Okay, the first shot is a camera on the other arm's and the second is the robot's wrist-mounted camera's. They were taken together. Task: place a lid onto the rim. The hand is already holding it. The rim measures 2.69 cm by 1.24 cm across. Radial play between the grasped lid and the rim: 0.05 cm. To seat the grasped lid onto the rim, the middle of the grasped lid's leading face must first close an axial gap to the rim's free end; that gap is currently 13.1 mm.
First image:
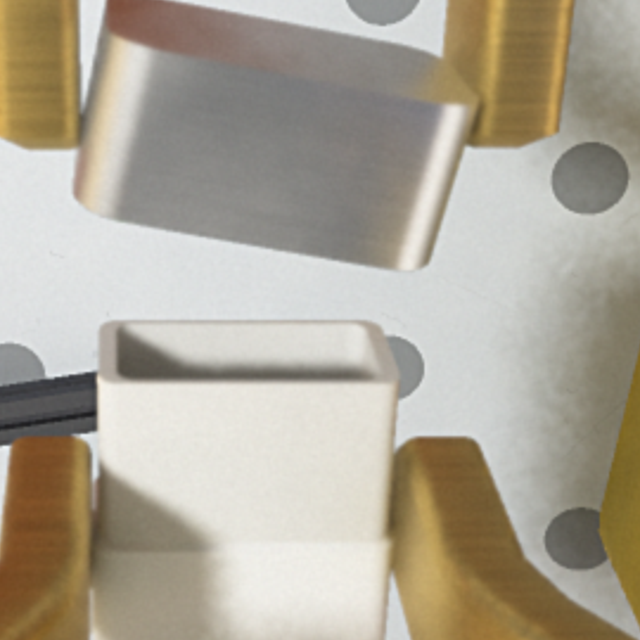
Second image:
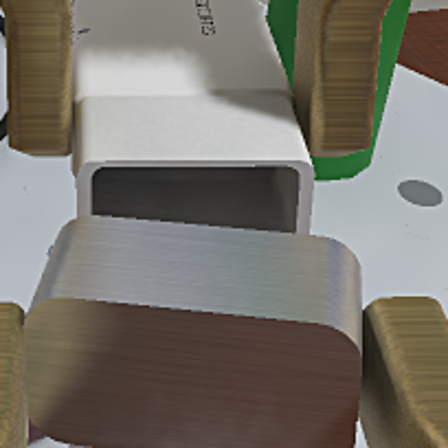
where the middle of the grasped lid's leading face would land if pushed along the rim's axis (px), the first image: (242, 336)
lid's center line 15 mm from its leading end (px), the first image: (286, 51)
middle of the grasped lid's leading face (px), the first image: (246, 207)
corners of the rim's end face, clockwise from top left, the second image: (76, 160), (316, 160), (307, 253), (76, 254)
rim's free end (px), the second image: (194, 208)
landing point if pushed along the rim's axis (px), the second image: (193, 229)

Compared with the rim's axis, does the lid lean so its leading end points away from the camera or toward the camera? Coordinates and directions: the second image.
away

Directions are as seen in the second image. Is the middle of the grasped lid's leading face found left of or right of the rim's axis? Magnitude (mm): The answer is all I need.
left, 0.5 mm
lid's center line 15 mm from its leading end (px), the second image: (188, 383)
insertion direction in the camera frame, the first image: [0.00, 0.93, 0.36]
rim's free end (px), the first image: (244, 350)
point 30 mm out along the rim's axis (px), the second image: (222, 374)

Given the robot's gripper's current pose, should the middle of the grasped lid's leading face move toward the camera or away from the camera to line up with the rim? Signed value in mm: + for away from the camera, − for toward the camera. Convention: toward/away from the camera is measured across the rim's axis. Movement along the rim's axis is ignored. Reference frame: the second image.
-2.8

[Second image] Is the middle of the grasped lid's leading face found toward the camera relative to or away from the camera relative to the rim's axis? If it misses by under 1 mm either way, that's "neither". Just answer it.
away
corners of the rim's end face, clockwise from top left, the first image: (99, 319), (379, 319), (403, 384), (97, 384)
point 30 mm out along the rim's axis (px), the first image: (255, 35)
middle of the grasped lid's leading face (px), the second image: (204, 295)

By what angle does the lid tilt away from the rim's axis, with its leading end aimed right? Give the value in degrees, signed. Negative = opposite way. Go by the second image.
11

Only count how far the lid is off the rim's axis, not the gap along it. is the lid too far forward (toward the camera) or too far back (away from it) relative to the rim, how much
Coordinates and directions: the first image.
too far back, 2.8 mm
